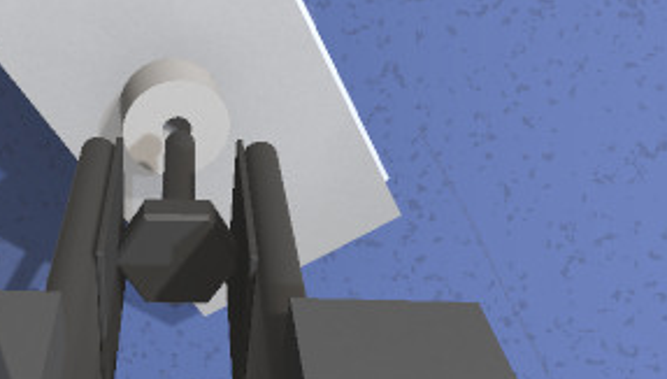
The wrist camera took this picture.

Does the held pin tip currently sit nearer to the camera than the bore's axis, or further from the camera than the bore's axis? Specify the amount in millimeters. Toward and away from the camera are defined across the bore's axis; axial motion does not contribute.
3 mm nearer
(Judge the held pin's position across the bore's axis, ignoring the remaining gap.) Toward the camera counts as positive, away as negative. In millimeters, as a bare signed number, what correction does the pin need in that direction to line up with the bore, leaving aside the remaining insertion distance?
-3
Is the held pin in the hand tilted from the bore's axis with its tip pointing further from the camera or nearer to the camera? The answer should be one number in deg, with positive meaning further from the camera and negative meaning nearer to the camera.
3
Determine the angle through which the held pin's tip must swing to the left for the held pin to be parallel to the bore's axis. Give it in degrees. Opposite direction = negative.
8
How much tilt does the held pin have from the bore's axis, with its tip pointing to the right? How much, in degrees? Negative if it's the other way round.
8
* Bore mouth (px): [176, 129]
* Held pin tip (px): [180, 143]
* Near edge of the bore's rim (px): [173, 117]
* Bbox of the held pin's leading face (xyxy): [165, 130, 194, 156]
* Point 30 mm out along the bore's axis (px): [207, 243]
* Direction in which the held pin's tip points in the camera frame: [0.01, -0.54, 0.84]
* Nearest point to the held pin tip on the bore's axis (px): [184, 157]
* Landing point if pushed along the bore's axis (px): [172, 116]
